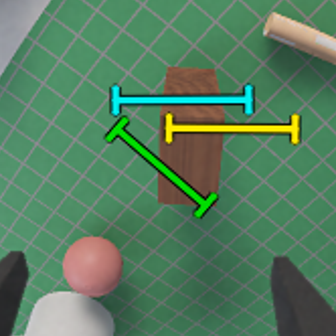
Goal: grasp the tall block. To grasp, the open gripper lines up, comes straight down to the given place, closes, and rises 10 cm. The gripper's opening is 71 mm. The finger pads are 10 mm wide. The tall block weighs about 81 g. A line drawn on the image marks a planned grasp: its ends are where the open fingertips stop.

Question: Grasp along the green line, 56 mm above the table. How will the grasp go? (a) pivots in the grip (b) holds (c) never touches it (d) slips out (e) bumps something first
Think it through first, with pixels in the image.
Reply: Open fingertips: (117, 129) and (205, 205)
Way in: clear.
The fingers overlap it by 33 mm from their tips.
They meet a corner or a slope.
That's too steep for friction to hold.
Answer: d
